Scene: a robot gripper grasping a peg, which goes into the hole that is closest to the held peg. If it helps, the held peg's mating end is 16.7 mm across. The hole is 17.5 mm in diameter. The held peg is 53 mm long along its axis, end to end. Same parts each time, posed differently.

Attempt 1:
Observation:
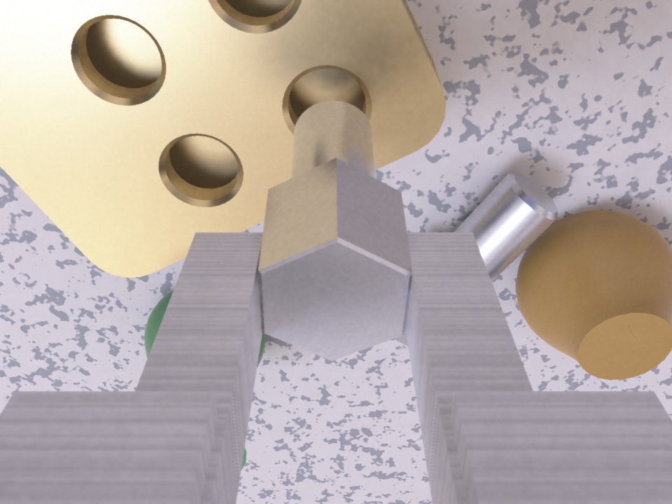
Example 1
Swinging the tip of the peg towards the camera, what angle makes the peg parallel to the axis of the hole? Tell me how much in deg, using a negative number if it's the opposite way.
-3

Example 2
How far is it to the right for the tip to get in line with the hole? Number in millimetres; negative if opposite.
-1.4
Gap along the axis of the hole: 7.7 mm

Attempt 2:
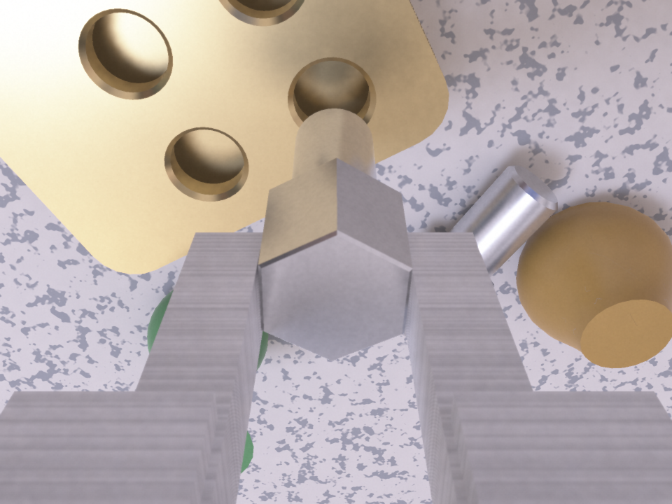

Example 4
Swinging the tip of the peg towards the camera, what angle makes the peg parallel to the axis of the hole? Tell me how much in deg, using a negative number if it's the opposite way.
-1
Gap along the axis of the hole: 10.4 mm
